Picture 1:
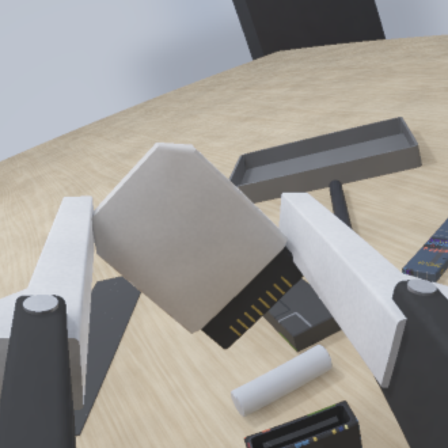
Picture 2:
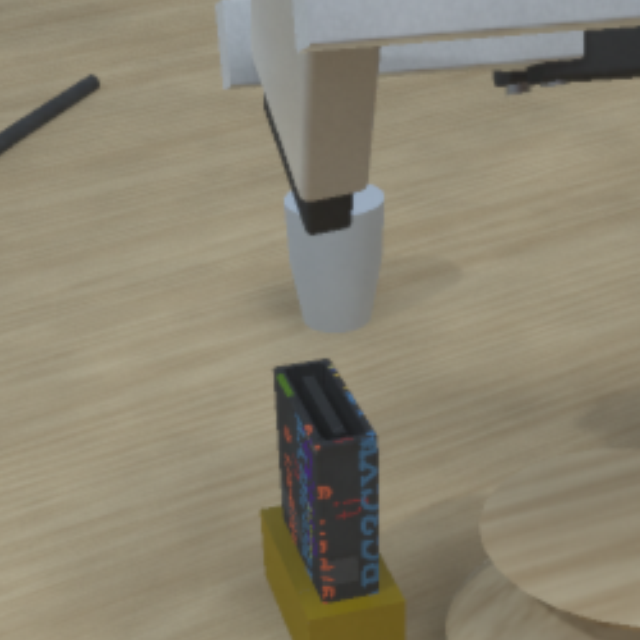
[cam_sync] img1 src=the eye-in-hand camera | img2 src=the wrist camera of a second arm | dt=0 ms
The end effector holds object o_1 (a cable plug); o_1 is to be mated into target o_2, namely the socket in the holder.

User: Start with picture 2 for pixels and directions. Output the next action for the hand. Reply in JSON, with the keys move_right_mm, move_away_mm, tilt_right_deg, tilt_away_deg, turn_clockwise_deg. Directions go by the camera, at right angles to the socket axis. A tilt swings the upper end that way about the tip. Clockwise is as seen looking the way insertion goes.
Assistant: {"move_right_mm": 1.1, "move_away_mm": 1.1, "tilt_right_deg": -3, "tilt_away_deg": 28, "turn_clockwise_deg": 0}
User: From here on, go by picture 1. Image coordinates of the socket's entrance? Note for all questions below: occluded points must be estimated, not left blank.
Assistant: x=300, y=430
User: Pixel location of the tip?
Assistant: x=263, y=306
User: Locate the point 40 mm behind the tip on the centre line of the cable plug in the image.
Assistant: x=137, y=192
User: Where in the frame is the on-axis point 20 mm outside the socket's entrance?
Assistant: x=286, y=375
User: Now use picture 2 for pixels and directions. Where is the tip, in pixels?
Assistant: x=306, y=165
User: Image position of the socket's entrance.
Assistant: x=323, y=399
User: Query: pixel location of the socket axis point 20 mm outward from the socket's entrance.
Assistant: x=318, y=291
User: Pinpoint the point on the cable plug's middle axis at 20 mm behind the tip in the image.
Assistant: x=310, y=59
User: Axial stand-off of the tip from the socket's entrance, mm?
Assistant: 41.0 mm
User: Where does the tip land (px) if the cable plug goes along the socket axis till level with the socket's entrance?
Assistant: x=316, y=403
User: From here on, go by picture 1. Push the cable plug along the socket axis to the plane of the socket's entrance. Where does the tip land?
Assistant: x=296, y=428
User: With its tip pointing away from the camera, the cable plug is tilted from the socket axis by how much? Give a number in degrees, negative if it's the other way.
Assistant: -0.3
